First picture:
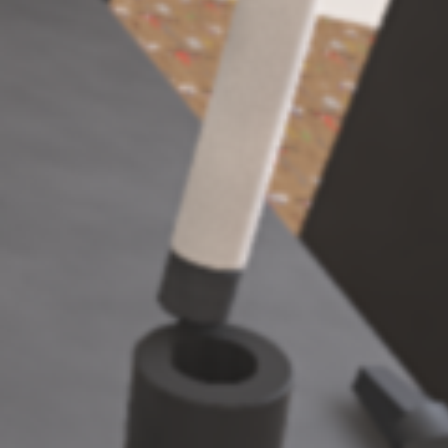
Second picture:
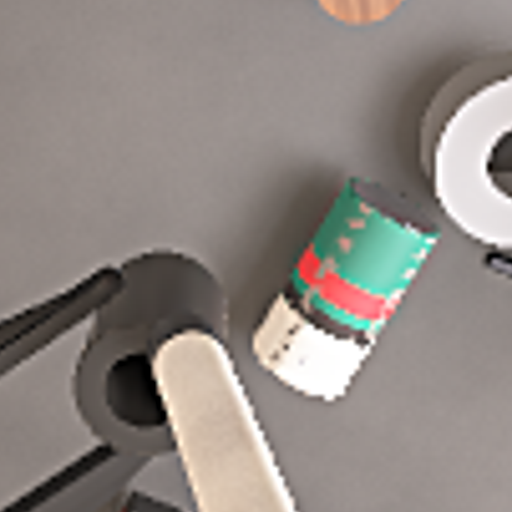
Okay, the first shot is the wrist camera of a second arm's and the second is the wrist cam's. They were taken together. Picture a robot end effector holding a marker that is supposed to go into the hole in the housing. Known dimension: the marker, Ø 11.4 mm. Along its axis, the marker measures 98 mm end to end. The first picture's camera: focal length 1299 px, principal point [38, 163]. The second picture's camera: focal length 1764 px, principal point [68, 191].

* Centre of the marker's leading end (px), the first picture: [191, 313]
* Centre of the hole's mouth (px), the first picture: [213, 359]
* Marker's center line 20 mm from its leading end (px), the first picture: [225, 190]
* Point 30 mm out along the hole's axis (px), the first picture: [236, 171]
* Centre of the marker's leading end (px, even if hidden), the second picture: [181, 342]
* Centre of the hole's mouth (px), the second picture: [144, 390]
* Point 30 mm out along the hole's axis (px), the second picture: [125, 465]
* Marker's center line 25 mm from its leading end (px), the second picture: [206, 406]
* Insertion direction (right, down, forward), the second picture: [0.13, -0.26, 0.96]
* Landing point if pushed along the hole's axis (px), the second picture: [182, 339]
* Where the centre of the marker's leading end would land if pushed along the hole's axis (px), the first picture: [190, 321]
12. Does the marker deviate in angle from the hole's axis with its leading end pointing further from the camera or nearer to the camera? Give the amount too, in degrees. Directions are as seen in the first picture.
9.3° nearer
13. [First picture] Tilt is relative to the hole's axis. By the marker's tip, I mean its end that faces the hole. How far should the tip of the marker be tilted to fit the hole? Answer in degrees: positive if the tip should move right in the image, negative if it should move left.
+8.3°
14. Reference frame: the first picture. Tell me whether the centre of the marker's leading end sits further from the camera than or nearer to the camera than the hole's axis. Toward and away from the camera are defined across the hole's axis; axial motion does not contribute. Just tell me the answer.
Further
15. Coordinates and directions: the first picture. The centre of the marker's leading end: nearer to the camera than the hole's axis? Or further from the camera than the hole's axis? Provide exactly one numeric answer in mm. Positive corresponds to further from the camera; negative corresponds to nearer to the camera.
10.2
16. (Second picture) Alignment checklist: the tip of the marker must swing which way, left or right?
right
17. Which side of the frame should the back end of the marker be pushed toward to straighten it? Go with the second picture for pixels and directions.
Left
